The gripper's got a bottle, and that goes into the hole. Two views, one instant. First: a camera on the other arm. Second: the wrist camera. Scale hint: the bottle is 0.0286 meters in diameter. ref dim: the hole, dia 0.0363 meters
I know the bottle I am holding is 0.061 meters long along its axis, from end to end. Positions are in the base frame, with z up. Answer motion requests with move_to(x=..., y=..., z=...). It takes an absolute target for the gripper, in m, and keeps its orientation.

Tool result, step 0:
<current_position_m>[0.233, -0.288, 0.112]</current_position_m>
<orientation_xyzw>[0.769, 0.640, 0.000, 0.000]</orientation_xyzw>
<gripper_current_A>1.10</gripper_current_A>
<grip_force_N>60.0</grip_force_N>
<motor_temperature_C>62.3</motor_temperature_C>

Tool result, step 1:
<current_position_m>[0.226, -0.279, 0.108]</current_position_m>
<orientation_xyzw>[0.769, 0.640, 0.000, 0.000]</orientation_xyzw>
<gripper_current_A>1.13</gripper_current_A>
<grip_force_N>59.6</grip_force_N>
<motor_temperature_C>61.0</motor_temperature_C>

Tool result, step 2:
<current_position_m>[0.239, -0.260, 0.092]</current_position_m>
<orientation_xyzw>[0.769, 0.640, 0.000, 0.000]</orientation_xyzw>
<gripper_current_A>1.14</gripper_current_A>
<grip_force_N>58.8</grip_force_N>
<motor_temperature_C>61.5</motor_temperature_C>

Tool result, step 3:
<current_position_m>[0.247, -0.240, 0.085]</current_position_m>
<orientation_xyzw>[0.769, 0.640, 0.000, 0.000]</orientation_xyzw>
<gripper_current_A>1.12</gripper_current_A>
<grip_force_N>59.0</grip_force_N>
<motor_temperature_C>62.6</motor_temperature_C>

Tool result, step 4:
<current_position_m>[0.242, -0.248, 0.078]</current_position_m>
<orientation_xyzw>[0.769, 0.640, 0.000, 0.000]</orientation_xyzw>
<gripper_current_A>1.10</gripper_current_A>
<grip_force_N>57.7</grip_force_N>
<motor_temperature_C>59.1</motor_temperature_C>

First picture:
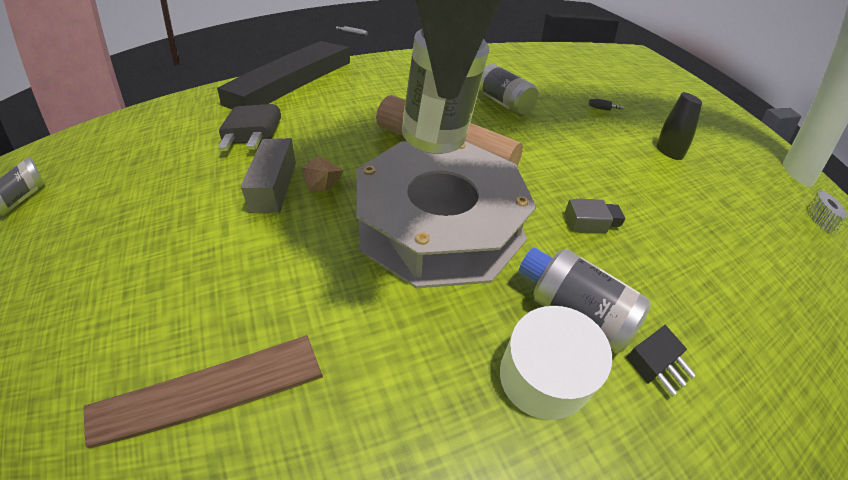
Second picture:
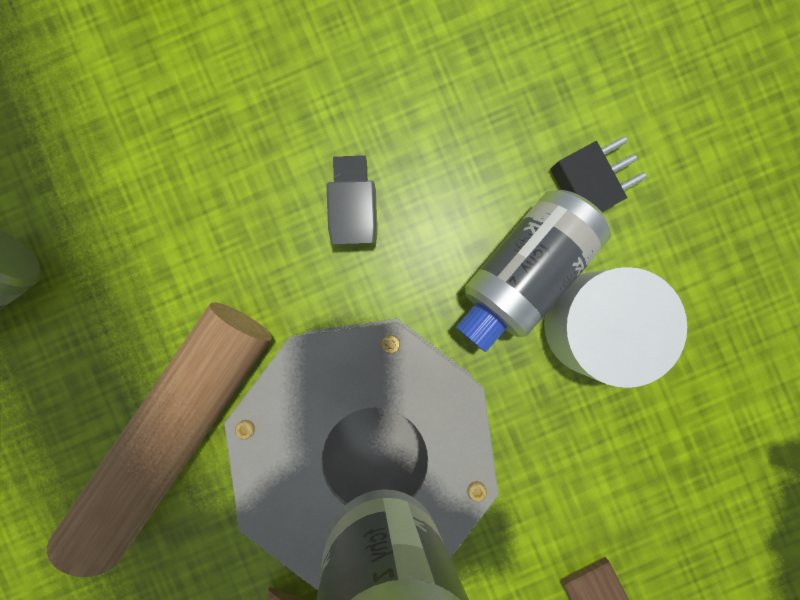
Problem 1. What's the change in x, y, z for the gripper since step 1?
[0.016, 0.031, -0.030]
